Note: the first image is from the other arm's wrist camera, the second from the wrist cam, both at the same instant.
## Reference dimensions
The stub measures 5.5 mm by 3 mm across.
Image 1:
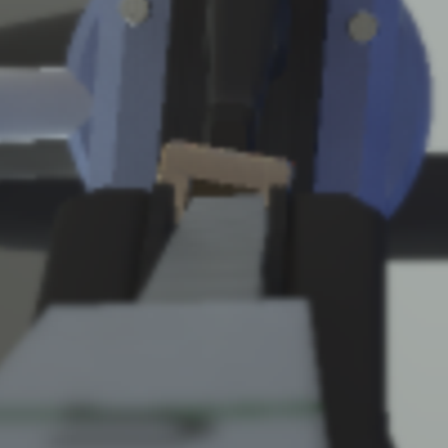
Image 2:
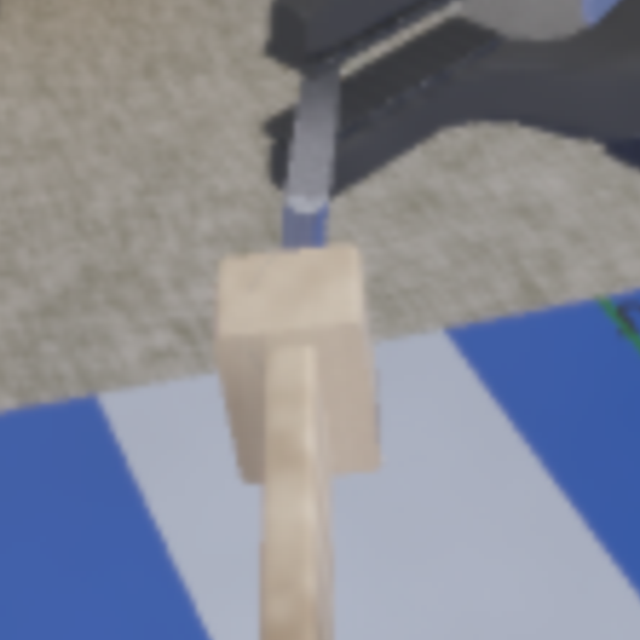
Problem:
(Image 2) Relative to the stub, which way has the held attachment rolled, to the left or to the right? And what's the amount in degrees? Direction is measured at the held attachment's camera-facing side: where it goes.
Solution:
left, 12.2°
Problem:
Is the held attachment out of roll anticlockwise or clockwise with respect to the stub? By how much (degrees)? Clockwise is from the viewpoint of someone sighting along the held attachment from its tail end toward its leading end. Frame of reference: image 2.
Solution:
anticlockwise, 12.2°
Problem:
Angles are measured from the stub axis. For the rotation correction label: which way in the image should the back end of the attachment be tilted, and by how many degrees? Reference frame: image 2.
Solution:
Left, 3.3°
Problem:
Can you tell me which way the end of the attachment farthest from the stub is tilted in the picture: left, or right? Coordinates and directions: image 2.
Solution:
Right
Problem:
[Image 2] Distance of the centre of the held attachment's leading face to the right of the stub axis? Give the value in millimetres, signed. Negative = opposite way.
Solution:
0.4
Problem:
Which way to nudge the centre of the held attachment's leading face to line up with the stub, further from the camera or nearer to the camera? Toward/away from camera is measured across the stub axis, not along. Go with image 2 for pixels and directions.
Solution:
further
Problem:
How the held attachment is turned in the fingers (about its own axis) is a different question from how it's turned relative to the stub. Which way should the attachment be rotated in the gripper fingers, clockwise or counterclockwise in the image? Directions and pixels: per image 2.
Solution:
Clockwise
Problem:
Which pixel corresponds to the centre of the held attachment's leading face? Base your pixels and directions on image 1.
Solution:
(220, 203)
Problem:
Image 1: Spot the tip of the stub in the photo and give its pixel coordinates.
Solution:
(229, 214)
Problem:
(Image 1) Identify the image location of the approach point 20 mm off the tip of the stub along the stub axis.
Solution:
(236, 187)
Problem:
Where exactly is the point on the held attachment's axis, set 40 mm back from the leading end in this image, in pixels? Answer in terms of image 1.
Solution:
(234, 183)
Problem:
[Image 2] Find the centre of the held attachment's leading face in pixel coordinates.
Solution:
(299, 322)
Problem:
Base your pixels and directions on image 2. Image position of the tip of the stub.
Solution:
(303, 237)
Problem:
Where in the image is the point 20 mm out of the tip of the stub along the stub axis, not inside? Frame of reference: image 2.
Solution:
(283, 415)
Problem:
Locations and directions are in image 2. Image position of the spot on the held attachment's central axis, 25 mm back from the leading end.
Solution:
(298, 594)
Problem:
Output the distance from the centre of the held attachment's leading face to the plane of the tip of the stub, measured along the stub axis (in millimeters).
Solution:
11.7 mm
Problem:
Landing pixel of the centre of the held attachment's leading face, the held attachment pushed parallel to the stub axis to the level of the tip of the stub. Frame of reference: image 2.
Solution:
(310, 224)
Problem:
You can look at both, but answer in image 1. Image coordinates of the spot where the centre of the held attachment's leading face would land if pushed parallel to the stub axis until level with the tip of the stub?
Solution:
(215, 220)
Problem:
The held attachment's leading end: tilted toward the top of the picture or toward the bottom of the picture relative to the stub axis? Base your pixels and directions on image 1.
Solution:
up
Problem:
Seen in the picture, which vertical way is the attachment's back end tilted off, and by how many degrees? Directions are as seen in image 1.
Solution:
Down, 3.3°
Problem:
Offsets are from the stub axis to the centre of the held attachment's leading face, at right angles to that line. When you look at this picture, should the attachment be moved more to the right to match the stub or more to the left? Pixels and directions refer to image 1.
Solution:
right
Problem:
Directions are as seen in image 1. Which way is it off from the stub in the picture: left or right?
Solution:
Left
